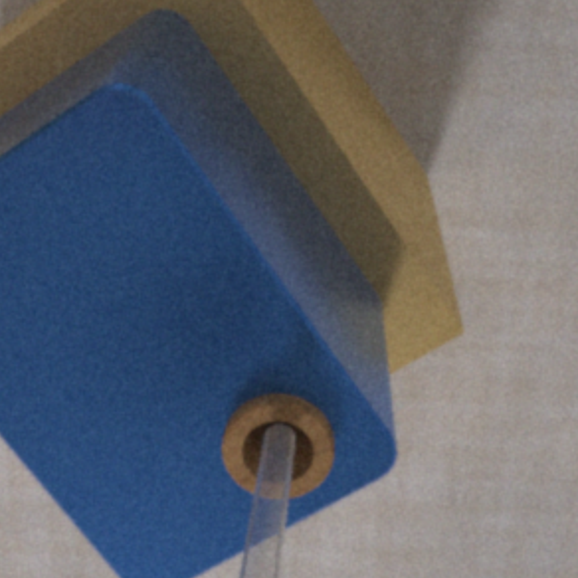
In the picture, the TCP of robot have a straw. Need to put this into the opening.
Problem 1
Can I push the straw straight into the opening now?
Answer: No. Tilt the straw's tail end 7° to the far side, pivoting on its tip. Move the straw 3 mm to the far side. Then guide it straight in.
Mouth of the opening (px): (277, 452)
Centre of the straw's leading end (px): (279, 439)
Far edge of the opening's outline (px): (275, 483)
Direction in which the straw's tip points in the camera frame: [0.11, -0.29, 0.95]
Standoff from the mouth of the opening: 1 mm
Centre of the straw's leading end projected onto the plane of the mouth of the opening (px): (280, 434)
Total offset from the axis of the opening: 3 mm
